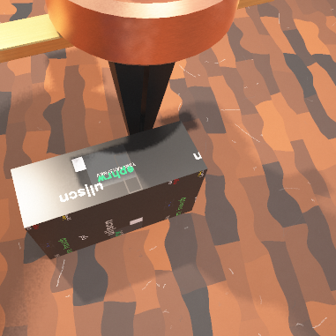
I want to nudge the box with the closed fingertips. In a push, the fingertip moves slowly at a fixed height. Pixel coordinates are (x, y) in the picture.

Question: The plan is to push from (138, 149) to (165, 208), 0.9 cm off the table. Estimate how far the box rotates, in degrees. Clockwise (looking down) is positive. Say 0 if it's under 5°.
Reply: 36
